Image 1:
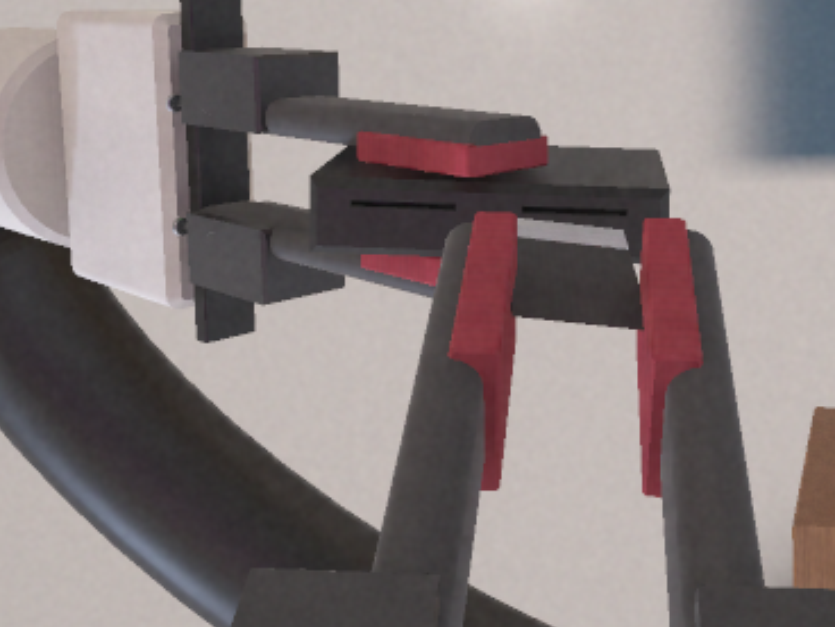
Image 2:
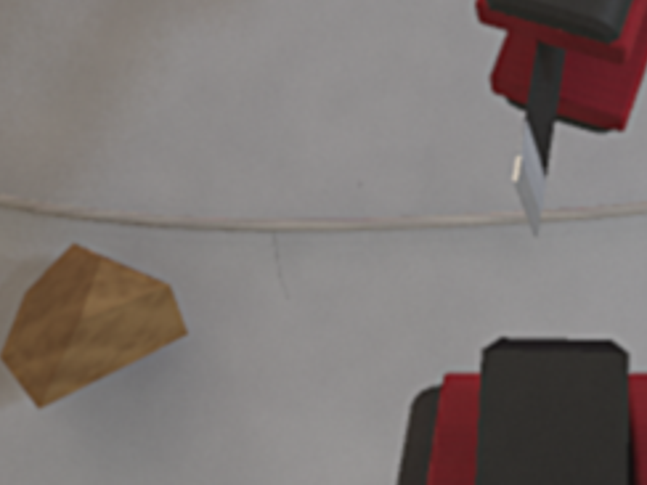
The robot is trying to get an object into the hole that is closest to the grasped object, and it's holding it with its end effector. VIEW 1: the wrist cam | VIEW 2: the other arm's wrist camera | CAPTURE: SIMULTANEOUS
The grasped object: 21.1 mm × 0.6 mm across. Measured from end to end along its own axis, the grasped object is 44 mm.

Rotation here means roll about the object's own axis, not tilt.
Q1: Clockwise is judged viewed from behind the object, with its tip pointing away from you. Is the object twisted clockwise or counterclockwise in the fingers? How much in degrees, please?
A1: Clockwise, 6°
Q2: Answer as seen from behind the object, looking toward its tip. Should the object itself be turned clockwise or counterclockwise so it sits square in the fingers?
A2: Counterclockwise
